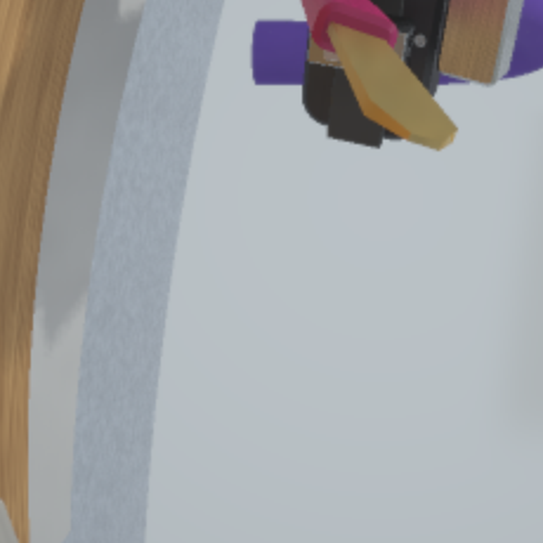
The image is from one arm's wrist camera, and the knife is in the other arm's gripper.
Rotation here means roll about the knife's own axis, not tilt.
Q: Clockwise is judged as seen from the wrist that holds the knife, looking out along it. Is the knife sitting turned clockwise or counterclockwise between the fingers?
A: counterclockwise
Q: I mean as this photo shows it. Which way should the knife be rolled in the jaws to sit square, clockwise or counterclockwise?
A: counterclockwise
